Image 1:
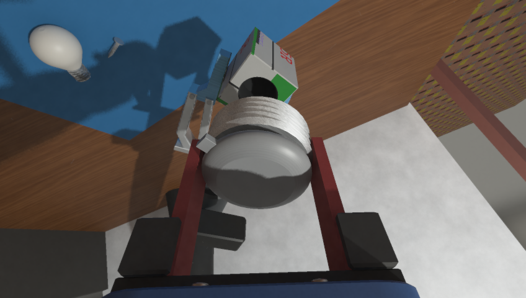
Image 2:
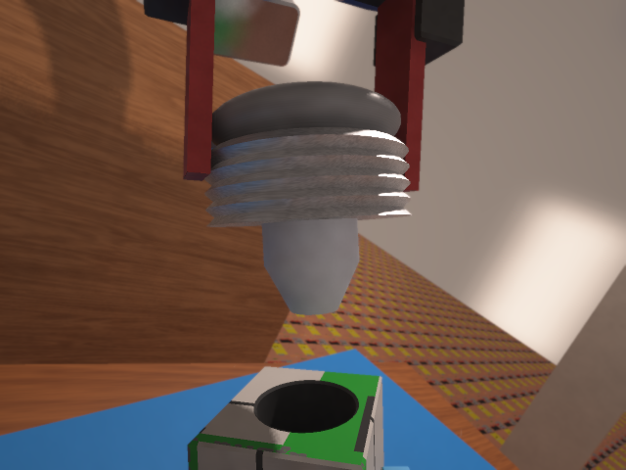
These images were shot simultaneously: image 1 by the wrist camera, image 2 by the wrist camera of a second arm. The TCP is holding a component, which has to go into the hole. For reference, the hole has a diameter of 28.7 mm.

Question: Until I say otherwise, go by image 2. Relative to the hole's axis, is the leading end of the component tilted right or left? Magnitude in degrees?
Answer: 2° right
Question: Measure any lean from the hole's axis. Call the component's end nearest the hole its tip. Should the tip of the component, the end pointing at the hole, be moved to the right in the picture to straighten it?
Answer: No
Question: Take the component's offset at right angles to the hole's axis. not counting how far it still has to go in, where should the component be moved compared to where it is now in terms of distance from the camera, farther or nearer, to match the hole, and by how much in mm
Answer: nearer, 2.4 mm
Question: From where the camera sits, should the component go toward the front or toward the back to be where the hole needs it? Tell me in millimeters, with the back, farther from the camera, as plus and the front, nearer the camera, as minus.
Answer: -2.4 mm
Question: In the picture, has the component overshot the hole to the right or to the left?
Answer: It has overshot to the right.
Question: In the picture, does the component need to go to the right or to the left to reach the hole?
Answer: It needs to go to the left.
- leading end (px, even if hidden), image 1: (261, 115)
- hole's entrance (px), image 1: (258, 95)
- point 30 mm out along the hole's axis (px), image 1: (255, 119)
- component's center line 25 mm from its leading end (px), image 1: (259, 139)
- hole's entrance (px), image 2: (306, 402)
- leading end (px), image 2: (314, 309)
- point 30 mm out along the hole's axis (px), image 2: (303, 299)
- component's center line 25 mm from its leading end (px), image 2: (309, 224)
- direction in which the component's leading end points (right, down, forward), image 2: [0.06, 1.00, 0.01]
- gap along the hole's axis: 0.0265 m
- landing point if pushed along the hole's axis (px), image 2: (317, 398)
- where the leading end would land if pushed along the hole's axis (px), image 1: (263, 94)
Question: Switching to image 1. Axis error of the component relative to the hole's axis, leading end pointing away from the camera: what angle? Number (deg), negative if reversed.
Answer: +2
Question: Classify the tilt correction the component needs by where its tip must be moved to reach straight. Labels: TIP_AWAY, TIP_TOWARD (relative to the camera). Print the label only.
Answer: TIP_TOWARD
